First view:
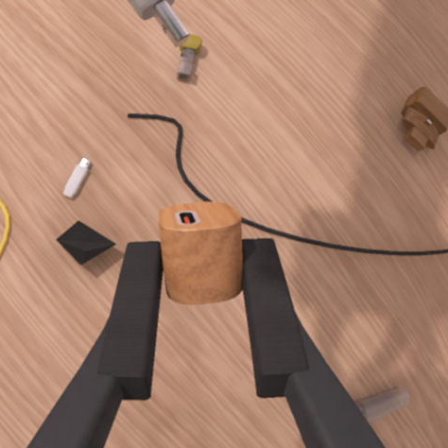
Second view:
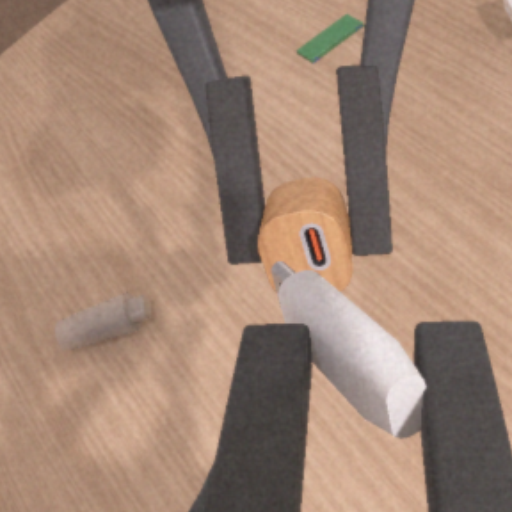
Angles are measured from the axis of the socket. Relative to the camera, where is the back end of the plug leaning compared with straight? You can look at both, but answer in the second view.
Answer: Toward the camera
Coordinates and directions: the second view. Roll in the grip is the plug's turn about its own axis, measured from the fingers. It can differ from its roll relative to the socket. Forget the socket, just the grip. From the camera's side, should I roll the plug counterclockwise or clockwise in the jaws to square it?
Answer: clockwise
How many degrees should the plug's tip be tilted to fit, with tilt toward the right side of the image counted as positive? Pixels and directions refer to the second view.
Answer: 26°
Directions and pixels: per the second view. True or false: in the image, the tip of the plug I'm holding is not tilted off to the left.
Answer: False
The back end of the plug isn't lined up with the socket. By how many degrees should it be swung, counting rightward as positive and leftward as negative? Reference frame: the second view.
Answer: -26°
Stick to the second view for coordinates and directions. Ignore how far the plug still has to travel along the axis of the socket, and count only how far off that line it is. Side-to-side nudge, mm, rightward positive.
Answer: 5 mm
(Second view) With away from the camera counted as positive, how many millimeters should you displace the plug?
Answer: 11 mm
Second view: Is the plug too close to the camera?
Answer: Yes.
